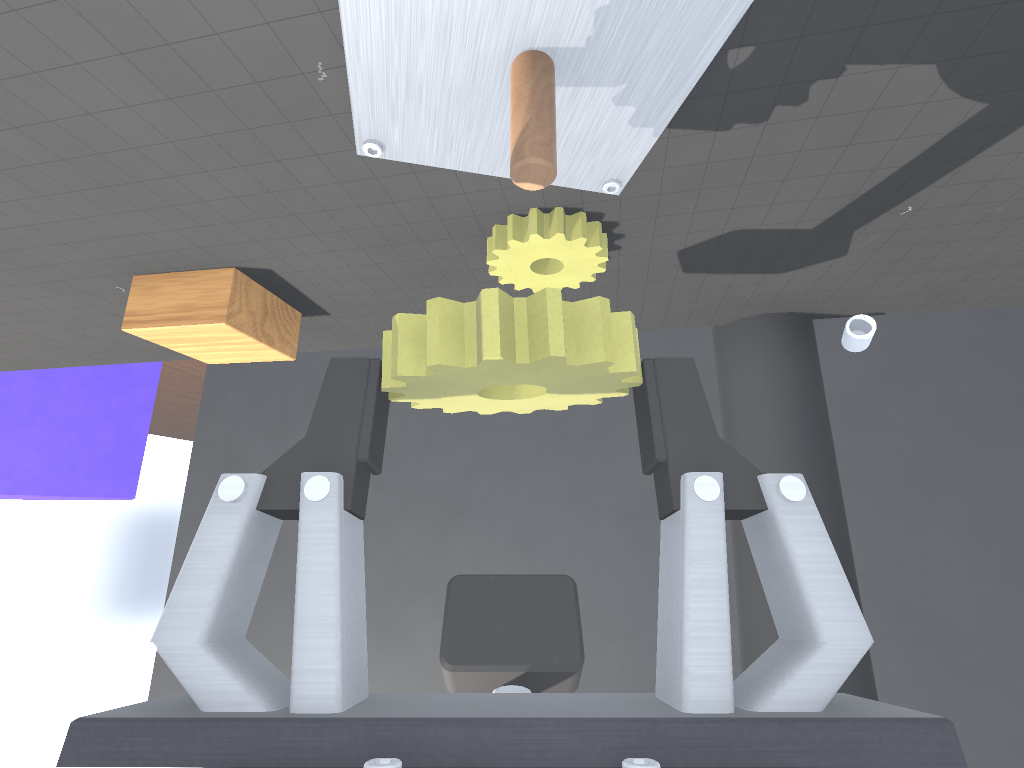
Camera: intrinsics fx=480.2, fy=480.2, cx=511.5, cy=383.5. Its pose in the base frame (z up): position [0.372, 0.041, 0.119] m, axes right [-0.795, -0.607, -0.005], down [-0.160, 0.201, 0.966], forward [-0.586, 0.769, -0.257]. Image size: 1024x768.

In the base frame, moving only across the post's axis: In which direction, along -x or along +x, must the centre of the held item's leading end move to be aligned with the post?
-x
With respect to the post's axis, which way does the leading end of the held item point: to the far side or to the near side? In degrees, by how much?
2° to the near side
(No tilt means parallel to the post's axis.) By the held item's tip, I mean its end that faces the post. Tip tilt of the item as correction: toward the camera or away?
As correction, the tip should be tilted 2° away from the camera.
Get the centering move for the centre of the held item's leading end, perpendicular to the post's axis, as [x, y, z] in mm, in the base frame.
[-6.0, -1.1, 0.0]
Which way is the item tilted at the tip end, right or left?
Left
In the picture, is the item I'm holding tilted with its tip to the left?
Yes
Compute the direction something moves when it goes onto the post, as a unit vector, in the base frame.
[0.00, 0.00, -1.00]
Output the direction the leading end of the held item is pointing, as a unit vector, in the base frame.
[0.05, 0.01, -1.00]
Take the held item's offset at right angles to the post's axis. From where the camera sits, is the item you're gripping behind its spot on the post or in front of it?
In front
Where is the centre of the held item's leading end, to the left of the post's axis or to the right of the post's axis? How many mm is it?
5.4 mm left
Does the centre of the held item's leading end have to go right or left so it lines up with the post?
right
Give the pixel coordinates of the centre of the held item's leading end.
(510, 339)
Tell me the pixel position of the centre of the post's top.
(533, 177)
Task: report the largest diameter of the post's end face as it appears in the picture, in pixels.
40
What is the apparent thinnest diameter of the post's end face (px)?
27
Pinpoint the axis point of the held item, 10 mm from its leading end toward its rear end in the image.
(512, 383)
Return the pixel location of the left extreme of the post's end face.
(513, 177)
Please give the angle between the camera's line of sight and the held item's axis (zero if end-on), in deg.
71
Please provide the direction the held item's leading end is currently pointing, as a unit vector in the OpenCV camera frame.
[-0.04, -0.97, 0.23]
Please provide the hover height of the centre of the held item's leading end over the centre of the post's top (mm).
44.1
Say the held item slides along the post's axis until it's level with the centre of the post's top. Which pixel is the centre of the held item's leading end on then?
(511, 169)
